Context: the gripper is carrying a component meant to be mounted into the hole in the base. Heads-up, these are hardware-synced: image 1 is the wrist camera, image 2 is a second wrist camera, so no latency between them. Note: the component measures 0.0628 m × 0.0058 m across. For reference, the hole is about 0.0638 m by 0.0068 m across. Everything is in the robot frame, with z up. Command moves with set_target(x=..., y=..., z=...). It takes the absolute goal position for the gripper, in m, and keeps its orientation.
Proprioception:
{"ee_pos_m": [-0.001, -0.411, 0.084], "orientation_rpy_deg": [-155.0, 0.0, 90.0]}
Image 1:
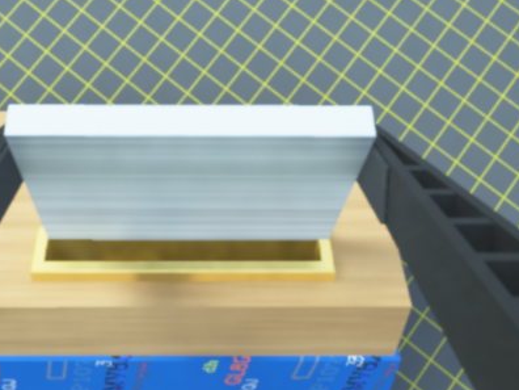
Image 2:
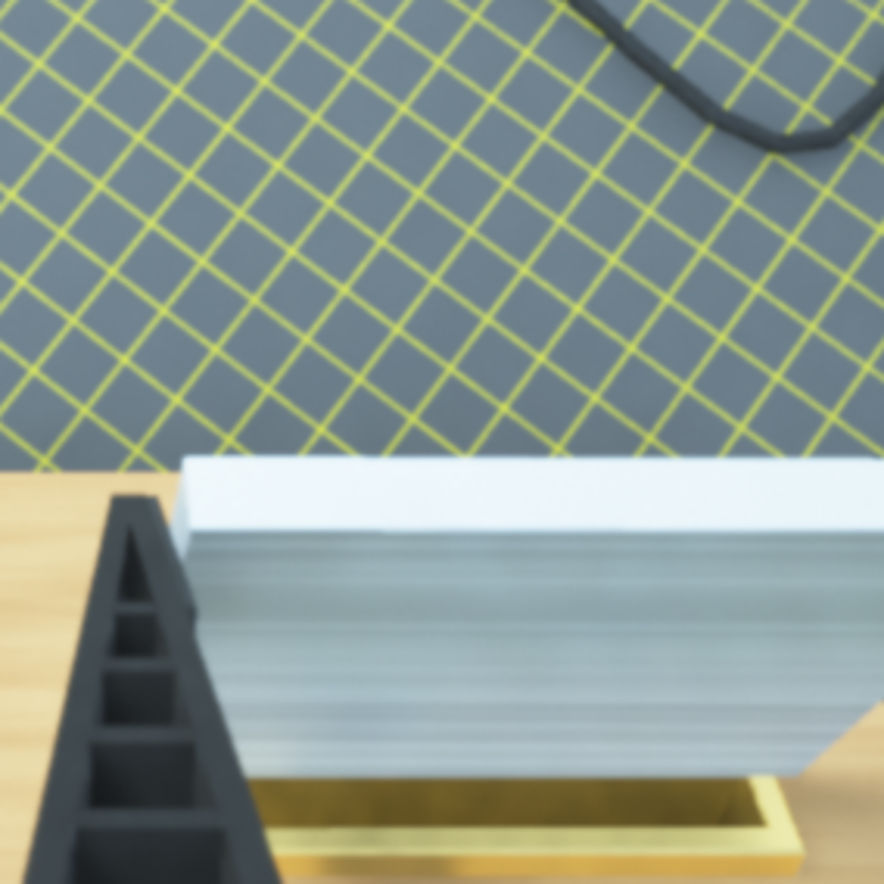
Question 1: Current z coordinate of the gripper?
0.084 m
